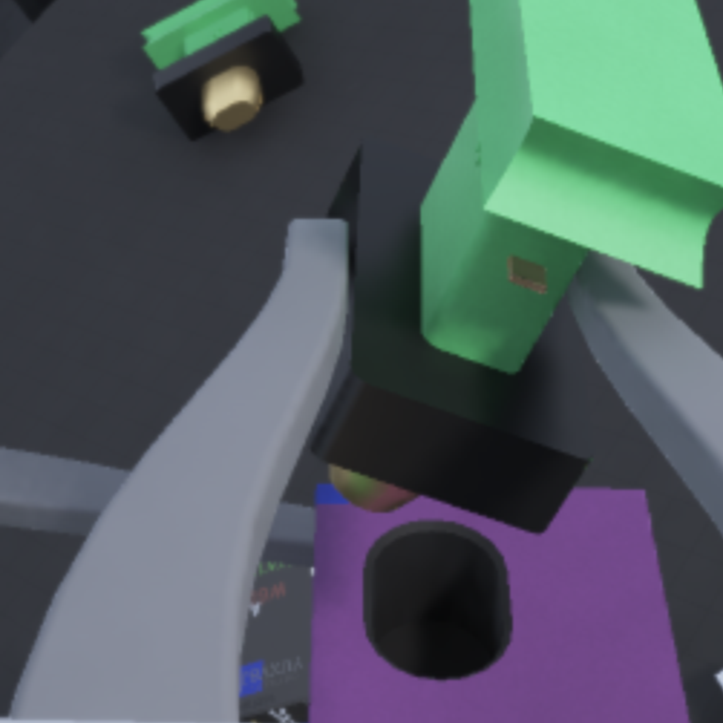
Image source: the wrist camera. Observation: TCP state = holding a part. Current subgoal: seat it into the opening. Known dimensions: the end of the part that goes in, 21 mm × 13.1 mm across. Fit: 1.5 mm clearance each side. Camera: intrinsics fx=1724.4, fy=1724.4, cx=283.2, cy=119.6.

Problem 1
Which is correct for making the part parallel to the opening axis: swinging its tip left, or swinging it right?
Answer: Right

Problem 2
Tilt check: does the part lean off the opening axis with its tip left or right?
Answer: Left

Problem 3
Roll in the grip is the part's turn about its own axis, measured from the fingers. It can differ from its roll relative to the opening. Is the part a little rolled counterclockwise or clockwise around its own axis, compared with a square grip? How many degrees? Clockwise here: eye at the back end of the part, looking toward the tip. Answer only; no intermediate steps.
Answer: 1.6 degrees clockwise

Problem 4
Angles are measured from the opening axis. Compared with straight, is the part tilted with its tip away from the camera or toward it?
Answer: It's tilted with its tip toward the camera.

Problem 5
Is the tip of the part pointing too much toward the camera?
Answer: Yes
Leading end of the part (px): (367, 466)
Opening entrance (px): (436, 595)
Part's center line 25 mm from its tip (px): (454, 306)
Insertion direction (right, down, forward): [0.01, 0.85, 0.53]
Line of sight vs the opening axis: 42.8 degrees
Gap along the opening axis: 21.3 mm
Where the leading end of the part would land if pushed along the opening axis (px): (365, 594)
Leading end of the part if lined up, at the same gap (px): (442, 467)
